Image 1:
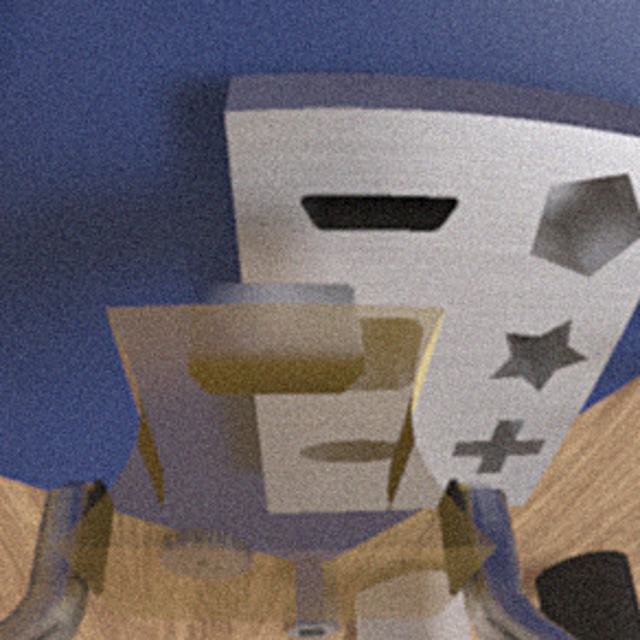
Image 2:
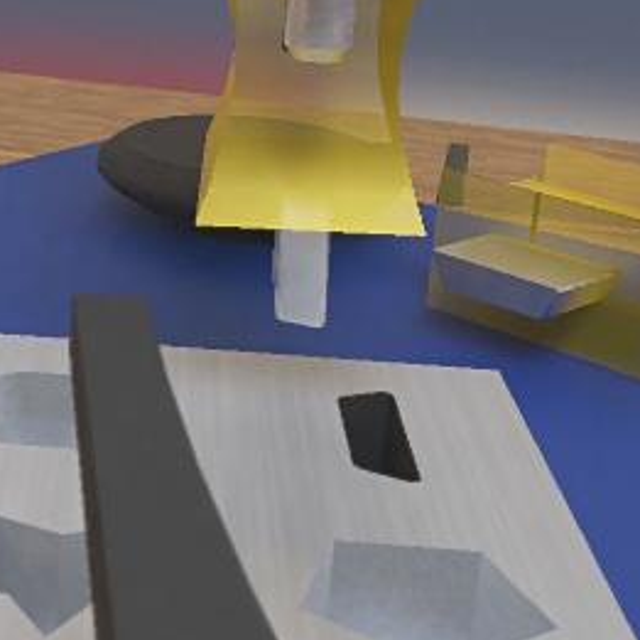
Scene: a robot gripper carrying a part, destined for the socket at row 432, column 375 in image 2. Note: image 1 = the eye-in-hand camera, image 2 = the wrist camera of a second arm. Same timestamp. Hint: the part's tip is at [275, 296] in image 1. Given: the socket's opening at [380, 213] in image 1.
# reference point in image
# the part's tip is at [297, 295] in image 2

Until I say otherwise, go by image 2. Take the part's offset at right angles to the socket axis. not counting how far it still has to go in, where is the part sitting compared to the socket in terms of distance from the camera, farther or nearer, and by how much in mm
farther, 18.6 mm
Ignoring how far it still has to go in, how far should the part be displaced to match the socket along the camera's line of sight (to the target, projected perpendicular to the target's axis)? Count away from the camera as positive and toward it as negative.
-18.6 mm
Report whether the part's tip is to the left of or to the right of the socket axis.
Left
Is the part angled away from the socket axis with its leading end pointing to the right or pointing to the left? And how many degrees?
2.0 degrees right
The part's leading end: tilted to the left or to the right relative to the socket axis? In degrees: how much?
2.0 degrees right
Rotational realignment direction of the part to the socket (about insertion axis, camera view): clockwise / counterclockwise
counterclockwise
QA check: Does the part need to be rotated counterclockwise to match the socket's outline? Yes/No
Yes
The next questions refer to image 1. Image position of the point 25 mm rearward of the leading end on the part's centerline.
[275, 404]
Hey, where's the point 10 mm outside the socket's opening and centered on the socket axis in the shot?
[387, 243]
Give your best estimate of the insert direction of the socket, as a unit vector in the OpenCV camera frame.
[0.00, -0.83, 0.55]
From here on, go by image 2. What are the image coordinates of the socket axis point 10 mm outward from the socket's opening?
[383, 363]
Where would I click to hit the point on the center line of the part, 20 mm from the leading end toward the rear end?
[304, 162]
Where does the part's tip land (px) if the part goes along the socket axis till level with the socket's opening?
[289, 372]
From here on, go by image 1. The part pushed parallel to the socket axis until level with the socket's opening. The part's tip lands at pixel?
[275, 257]
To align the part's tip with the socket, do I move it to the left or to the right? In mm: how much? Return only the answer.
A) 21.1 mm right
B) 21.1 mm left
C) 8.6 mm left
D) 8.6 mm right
A
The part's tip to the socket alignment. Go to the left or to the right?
Right
